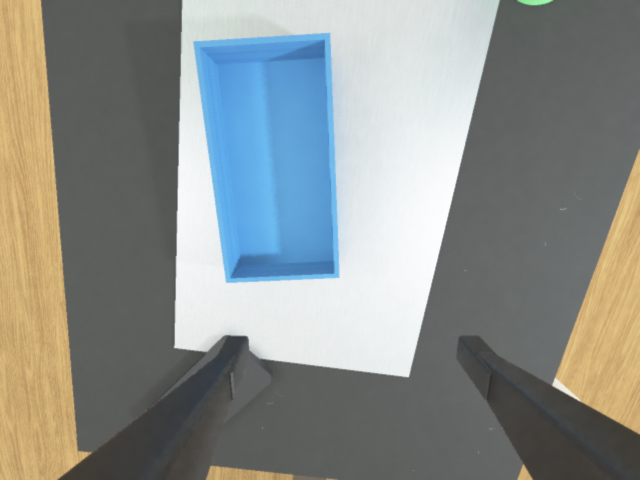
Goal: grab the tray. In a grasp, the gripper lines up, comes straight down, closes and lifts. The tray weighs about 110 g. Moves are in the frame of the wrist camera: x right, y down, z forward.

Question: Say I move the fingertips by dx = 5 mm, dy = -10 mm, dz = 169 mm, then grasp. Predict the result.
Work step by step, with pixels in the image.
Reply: Open fingertips: (298, 269) and (375, 269)
Their height above the table: 11 mm
Way in: a finger hits the tray at (288, 280).
Answer: A finger hits the tray on the way in.

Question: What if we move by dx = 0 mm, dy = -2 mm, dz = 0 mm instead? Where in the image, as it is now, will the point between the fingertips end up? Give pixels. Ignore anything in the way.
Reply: (352, 341)

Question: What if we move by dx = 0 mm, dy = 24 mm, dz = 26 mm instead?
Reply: (345, 379)
